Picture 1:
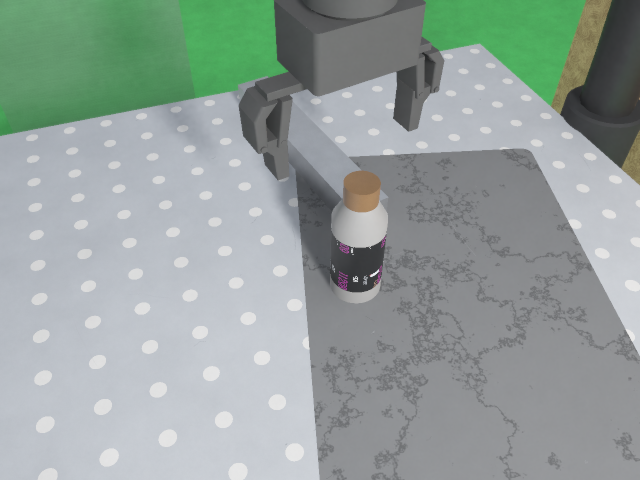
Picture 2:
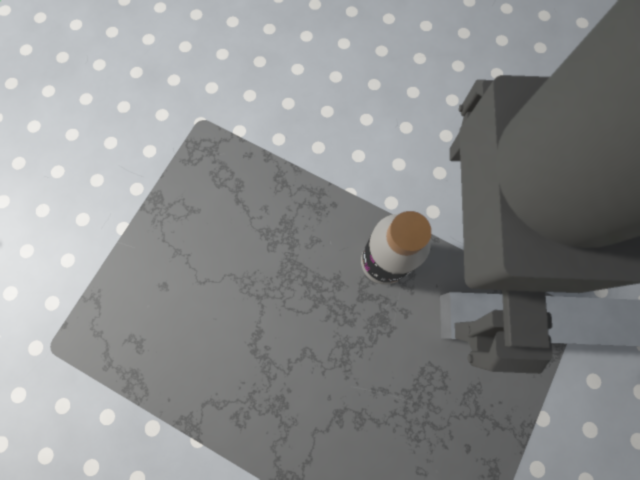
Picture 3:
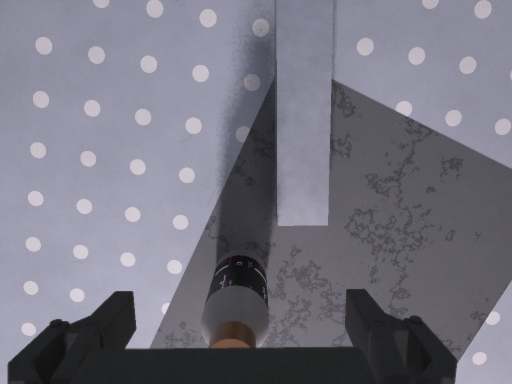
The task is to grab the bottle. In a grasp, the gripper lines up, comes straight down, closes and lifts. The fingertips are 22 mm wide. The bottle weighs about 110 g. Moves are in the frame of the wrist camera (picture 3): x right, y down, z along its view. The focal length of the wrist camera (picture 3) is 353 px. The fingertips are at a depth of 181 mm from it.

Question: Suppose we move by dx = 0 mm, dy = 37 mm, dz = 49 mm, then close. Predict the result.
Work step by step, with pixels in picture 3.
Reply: Open fingertips: (160, 341) and (326, 340)
Their height above the table: 86 mm
Way in: clear.
The fingers overlap it by 33 mm from their tips.
Width at the pads: 41 mm
Once gripped, the pads press on it about 30° from head-on.
Weight: about 110 g
Center of mass: (237, 302), 8 mm horizontally from the middle of where it's gripped
The pads can hold that.
Answer: It's held firmly, and lifts cleanly.
